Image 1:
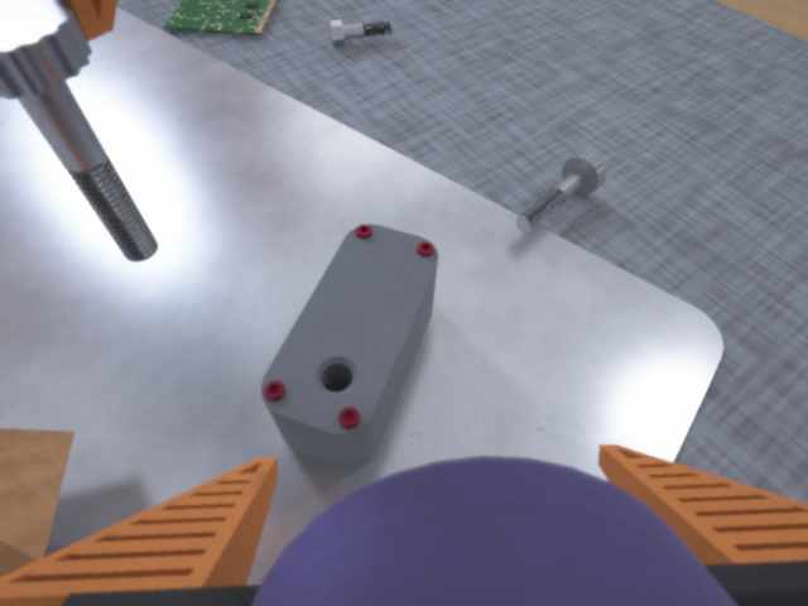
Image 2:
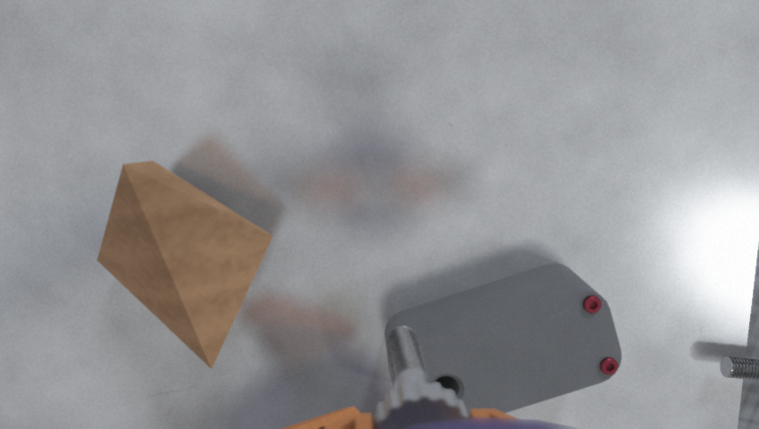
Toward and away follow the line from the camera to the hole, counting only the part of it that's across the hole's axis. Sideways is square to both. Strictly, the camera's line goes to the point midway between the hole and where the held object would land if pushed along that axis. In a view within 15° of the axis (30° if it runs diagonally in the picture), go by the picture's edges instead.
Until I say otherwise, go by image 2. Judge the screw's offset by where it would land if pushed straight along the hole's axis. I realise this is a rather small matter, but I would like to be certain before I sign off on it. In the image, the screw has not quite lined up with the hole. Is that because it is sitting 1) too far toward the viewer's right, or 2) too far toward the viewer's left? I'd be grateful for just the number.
2
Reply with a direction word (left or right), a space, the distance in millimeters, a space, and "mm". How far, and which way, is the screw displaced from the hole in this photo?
left 8.5 mm
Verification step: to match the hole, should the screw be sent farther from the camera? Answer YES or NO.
YES
